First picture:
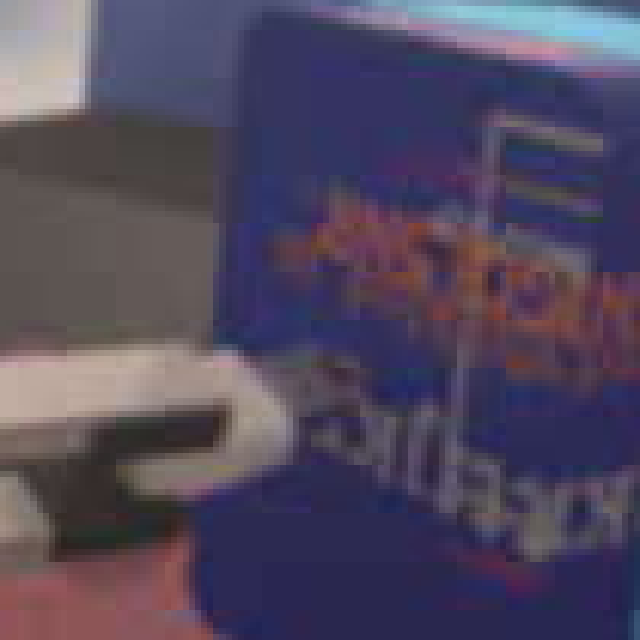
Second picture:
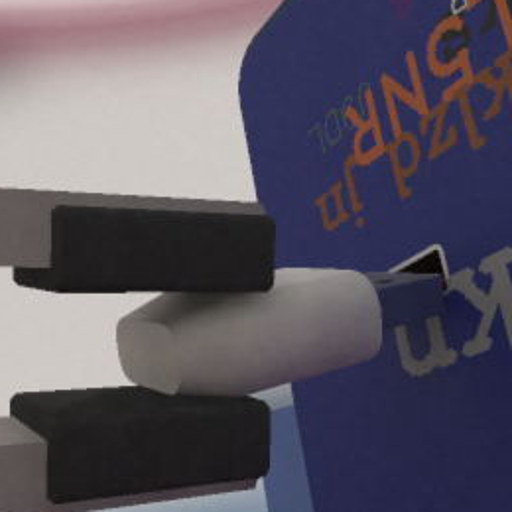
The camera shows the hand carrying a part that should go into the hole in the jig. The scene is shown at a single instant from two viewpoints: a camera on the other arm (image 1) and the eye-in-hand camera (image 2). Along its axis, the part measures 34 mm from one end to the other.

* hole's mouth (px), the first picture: [329, 376]
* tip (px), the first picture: [325, 382]
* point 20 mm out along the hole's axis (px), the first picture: [212, 389]
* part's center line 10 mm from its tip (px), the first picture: [268, 401]
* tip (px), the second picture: [406, 291]
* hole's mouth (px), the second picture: [409, 286]
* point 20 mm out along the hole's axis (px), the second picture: [263, 286]
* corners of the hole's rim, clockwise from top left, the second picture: [374, 284], [438, 247], [448, 288], [382, 321]
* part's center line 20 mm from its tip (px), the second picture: [267, 325]
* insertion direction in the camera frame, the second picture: [0.87, 0.01, 0.49]
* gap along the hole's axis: 1 mm
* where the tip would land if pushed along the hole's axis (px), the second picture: [412, 291]
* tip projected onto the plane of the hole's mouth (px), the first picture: [330, 381]
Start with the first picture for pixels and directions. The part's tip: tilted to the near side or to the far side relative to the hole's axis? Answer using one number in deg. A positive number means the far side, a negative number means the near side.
-4
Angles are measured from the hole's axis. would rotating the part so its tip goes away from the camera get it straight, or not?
yes
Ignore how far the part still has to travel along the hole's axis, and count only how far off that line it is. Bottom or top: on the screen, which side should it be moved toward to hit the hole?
top
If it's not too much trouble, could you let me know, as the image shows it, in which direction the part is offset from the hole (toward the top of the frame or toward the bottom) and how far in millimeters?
Toward the bottom of the frame, 1 mm
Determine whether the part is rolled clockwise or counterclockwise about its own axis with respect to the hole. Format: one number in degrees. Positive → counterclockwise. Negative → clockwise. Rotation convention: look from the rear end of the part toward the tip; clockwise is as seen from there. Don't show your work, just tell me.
-22
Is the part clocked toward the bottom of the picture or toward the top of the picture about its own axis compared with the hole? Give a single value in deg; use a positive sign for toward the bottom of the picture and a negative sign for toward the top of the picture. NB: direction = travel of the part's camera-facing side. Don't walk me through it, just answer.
+22
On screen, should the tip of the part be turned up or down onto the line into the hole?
down
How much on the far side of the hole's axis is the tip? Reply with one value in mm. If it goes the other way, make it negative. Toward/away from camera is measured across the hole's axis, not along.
0
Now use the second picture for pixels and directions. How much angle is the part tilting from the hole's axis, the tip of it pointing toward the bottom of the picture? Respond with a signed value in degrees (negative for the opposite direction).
-10
